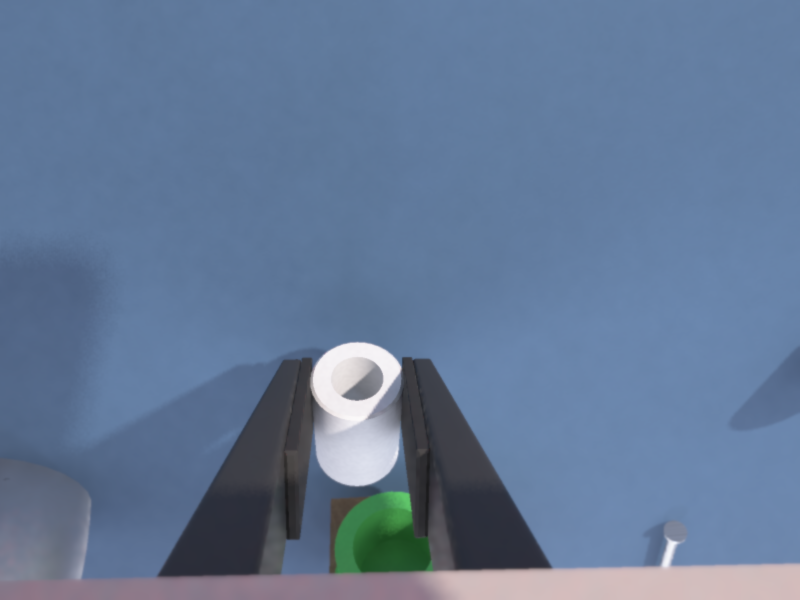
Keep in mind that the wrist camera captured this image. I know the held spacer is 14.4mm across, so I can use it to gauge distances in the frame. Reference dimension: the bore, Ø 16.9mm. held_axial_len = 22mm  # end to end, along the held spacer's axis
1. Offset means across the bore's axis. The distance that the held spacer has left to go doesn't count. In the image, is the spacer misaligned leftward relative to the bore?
Yes
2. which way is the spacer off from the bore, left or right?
left
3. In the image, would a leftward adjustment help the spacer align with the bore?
No
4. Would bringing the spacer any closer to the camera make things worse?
No
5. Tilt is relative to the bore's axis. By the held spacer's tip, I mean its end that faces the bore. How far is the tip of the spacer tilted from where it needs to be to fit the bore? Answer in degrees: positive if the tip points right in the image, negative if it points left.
-5°
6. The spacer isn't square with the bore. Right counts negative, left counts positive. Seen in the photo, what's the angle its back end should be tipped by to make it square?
5°
